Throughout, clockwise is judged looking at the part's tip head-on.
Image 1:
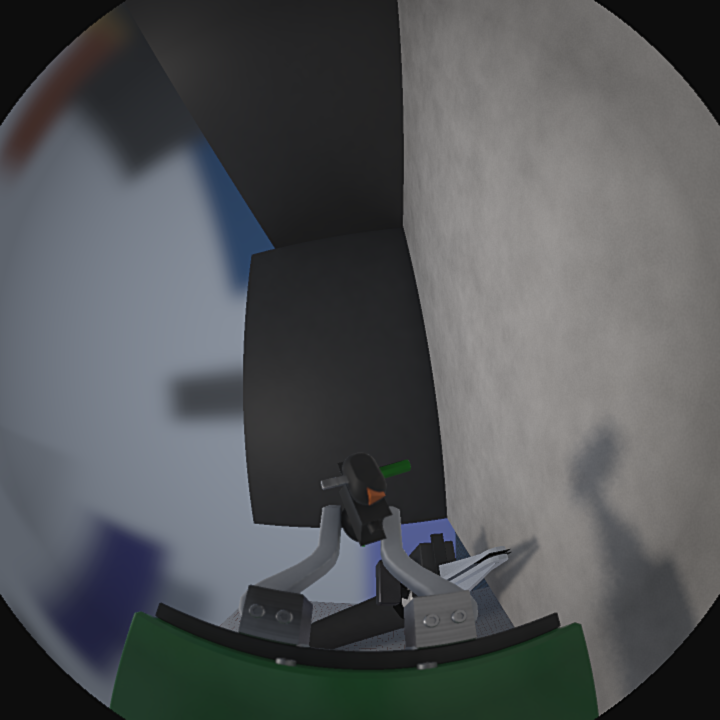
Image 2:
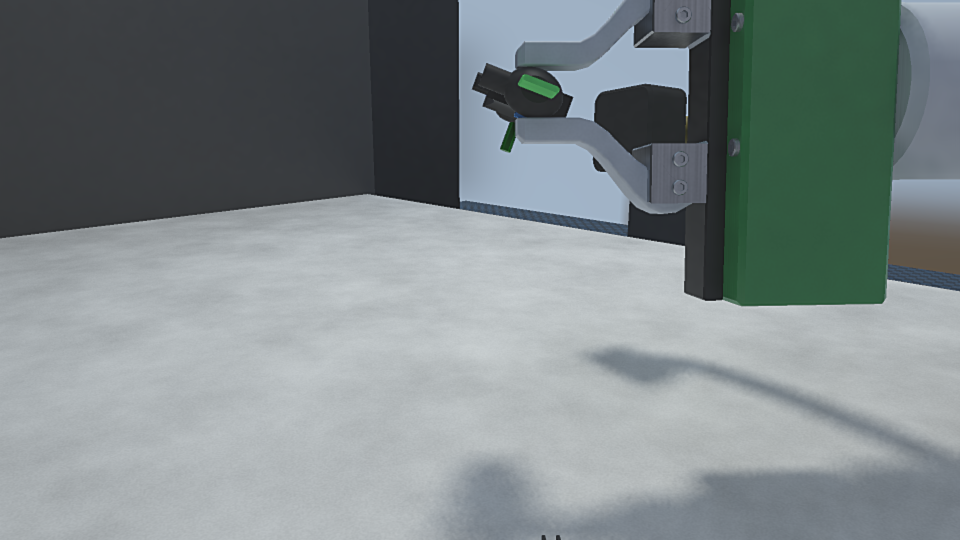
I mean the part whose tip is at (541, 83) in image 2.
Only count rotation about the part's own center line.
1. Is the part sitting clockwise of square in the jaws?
yes
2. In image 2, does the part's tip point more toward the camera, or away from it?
toward
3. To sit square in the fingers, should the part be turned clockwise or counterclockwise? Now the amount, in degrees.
20.7° counterclockwise
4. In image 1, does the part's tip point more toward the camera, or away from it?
away
